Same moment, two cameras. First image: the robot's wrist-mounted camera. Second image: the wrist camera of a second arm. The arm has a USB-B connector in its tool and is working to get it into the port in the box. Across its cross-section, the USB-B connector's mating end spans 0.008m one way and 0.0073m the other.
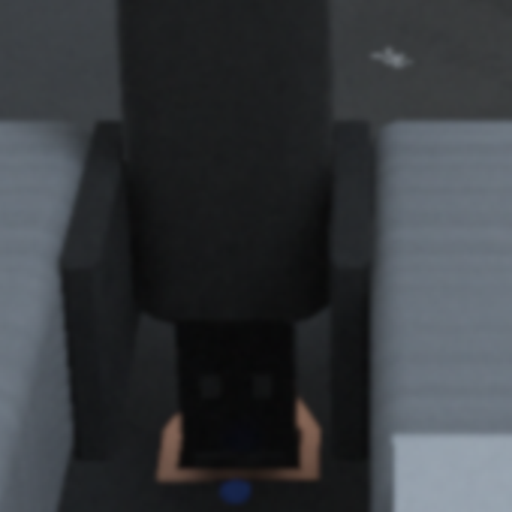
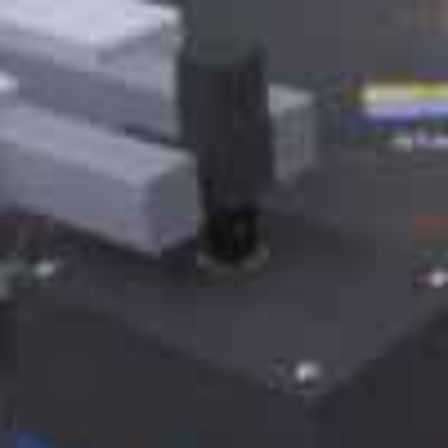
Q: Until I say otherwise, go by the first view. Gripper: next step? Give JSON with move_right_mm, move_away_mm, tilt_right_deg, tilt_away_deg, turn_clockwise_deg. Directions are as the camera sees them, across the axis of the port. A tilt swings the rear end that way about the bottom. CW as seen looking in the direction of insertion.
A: {"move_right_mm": 0.0, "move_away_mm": 0.0, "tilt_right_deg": 0, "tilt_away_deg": 0, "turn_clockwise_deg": 0}
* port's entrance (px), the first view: (241, 437)
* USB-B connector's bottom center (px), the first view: (241, 425)
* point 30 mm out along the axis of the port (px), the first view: (226, 50)
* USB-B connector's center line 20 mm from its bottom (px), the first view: (232, 174)
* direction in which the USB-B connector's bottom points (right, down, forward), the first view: [0.00, 0.88, 0.48]
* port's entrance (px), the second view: (234, 255)
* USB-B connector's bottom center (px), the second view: (234, 250)
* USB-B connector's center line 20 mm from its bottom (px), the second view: (226, 148)
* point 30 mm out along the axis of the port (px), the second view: (222, 99)
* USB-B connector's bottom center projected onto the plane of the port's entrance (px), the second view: (234, 255)
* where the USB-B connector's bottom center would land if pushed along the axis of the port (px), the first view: (241, 437)
